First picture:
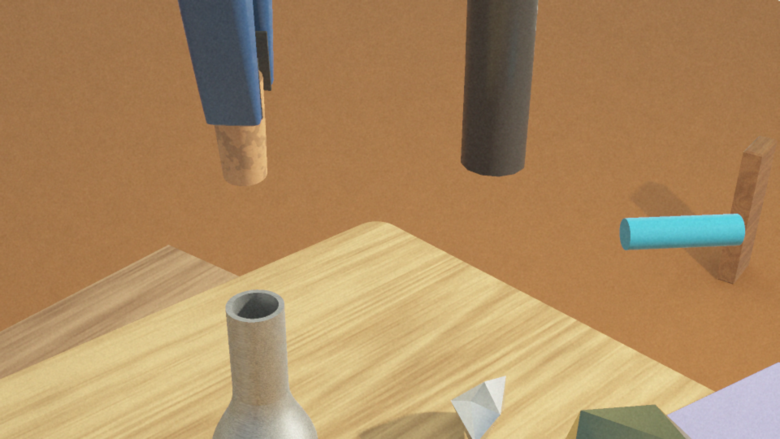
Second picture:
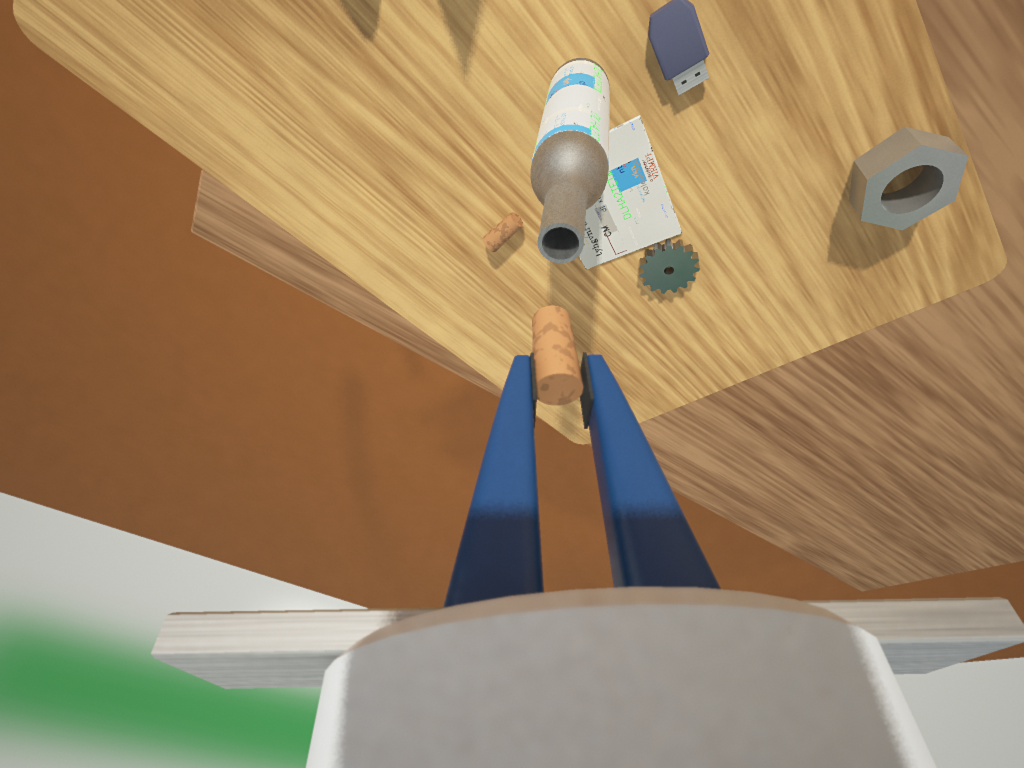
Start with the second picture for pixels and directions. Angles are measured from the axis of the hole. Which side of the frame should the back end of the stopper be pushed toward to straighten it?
Left
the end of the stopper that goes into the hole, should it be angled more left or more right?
right
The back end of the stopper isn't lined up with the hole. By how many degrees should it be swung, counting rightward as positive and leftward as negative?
-9°
